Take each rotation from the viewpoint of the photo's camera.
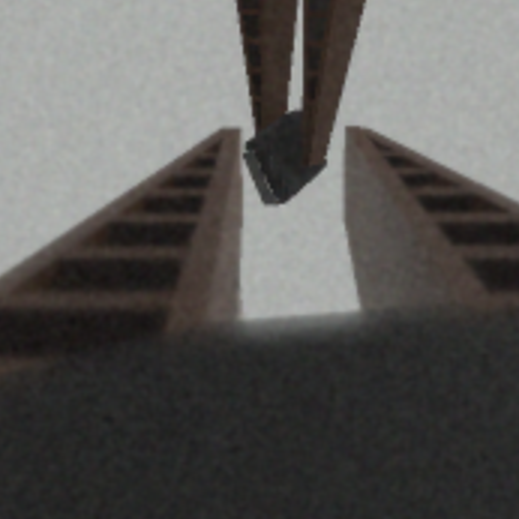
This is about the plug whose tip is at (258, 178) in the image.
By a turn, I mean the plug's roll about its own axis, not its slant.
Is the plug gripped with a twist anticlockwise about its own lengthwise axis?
yes
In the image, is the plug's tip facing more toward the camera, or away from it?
toward
